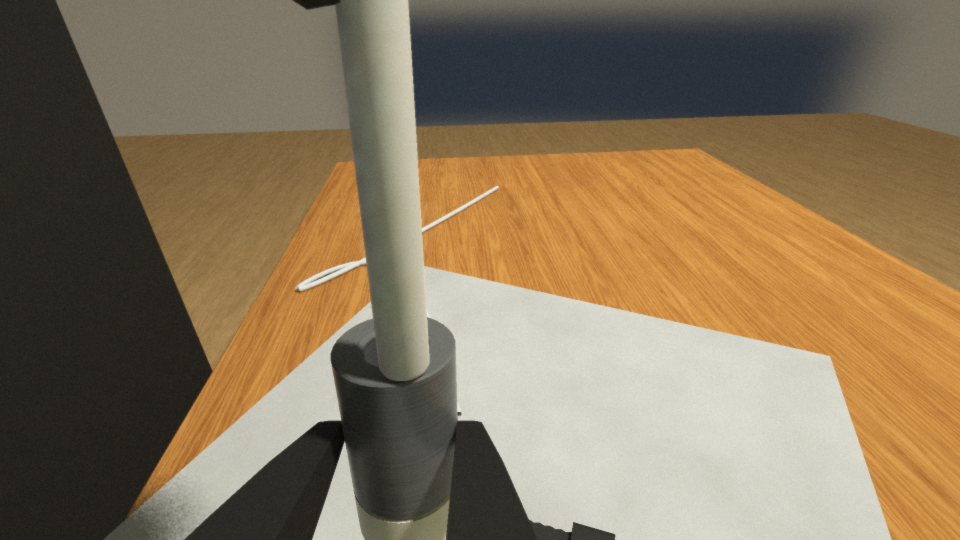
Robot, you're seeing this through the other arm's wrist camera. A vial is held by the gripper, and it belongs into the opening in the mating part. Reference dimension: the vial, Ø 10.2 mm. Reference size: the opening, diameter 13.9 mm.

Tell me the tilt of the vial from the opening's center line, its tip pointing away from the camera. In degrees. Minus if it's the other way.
0
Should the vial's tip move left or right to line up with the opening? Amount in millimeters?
Left, 1.8 mm
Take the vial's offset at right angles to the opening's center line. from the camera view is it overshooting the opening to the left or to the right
to the right
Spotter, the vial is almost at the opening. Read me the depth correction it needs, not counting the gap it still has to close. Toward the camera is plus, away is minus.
-9.0 mm
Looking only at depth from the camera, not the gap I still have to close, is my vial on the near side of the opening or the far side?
It's on the near side.
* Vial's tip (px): (404, 366)
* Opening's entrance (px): (394, 344)
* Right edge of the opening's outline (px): (425, 341)
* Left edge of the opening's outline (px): (361, 348)
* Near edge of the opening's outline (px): (395, 364)
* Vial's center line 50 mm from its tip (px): (381, 106)
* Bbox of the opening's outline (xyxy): [362, 327, 425, 364]
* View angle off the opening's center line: 56°
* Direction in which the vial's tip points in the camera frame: [0.00, 0.90, 0.43]
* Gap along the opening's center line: 0.7 mm
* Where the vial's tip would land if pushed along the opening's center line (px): (404, 369)
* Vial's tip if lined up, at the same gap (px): (393, 342)
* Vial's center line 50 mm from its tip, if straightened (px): (381, 106)
